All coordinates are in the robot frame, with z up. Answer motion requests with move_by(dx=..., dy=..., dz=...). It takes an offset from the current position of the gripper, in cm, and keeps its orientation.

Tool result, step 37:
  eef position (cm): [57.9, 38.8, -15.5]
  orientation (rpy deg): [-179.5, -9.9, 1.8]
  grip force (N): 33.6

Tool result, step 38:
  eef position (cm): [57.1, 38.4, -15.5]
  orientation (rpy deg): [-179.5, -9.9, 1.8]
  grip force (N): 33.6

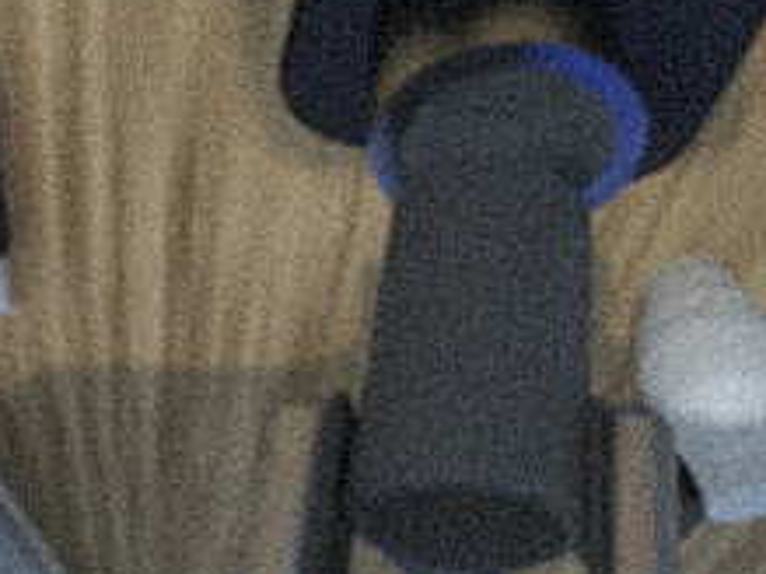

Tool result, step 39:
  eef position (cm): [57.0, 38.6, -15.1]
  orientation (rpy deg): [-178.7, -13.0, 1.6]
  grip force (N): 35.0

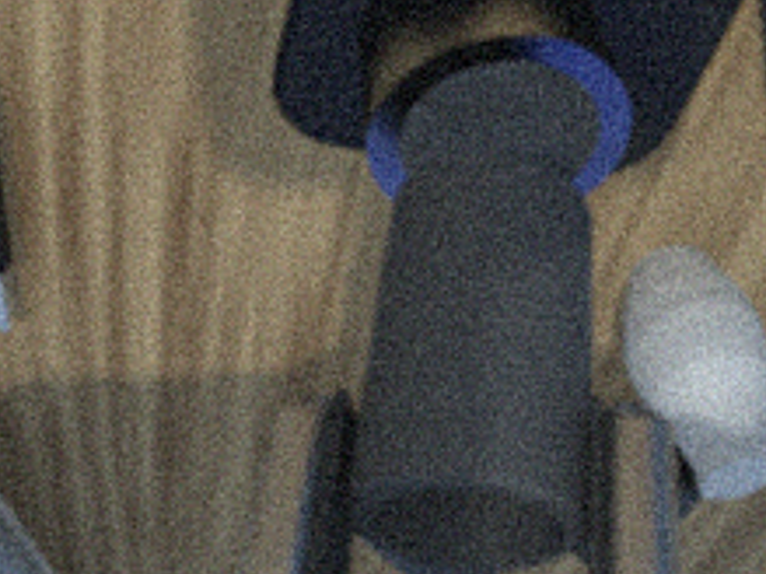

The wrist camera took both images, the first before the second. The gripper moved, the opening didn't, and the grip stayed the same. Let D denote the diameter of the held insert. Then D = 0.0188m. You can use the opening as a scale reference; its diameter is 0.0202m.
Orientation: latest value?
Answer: [-178.7, -13.0, 1.6]
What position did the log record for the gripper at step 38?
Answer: [57.1, 38.4, -15.5]
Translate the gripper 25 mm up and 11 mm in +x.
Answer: move_by(dx=1.1, dy=0.0, dz=2.5)
